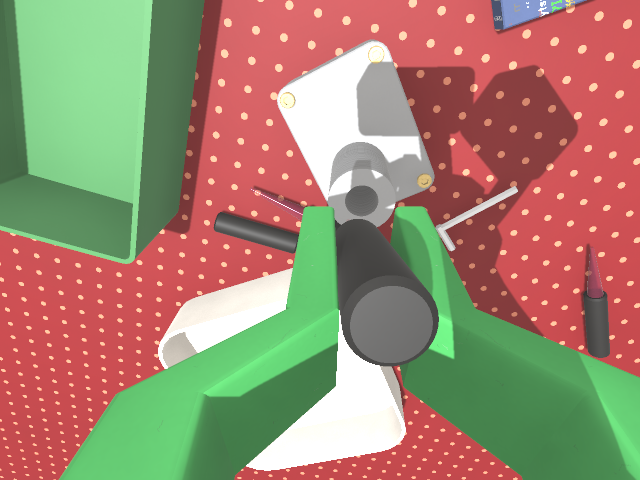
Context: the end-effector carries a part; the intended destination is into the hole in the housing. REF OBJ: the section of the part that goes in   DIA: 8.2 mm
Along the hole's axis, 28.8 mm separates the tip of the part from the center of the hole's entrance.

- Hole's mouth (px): (361, 201)
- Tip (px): (348, 221)
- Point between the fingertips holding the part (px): (361, 249)
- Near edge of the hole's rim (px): (361, 185)
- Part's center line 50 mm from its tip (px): (363, 259)
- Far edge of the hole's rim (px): (362, 216)
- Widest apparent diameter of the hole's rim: 33 px
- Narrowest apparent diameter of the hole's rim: 31 px
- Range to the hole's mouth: 15.7 cm
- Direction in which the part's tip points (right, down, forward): [0.01, -0.20, 0.98]
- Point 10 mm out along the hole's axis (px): (362, 211)
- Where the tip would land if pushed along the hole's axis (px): (348, 189)
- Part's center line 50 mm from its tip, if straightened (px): (348, 322)

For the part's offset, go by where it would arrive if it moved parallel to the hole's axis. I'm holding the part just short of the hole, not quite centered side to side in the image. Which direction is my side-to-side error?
Leftward.

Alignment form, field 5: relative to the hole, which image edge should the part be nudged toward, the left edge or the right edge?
Right edge

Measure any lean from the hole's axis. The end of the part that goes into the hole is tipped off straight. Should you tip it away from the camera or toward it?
toward

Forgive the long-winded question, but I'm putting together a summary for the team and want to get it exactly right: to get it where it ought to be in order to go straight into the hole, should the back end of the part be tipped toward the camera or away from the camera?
Away

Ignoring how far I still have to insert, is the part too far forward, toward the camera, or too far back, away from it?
It's too far forward.

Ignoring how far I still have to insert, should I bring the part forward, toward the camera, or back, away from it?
I should bring it back.
